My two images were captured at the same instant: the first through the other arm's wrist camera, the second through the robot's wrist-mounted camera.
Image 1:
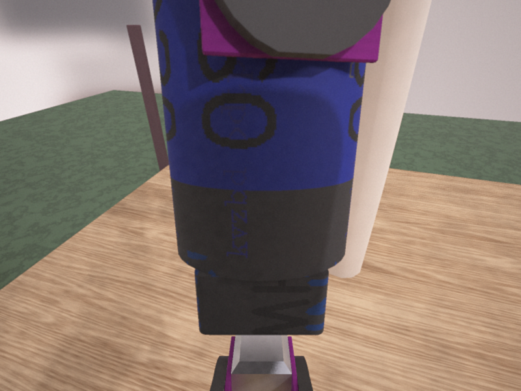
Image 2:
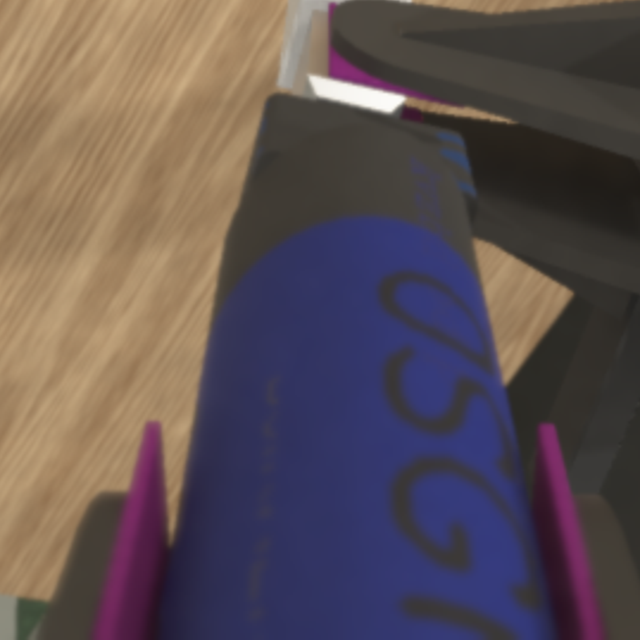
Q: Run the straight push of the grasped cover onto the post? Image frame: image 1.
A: Yes. It's lined up and straight, so slide it straight on.

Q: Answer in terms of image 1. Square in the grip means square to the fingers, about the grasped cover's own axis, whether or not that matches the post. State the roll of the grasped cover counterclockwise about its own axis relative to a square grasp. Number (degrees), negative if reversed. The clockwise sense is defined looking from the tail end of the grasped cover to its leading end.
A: -14
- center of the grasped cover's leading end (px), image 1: (261, 294)
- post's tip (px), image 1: (261, 343)
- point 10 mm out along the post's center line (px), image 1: (261, 302)
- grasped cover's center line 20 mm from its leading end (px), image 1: (261, 195)
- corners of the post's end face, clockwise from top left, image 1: (242, 327), (280, 327), (283, 361), (239, 361)
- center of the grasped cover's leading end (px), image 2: (342, 195)
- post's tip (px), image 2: (344, 136)
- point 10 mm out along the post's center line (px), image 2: (344, 187)
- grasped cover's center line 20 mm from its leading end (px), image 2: (344, 337)
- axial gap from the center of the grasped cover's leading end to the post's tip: 11.5 mm
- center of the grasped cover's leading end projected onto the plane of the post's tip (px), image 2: (343, 135)
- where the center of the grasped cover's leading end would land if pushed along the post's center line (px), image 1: (261, 342)
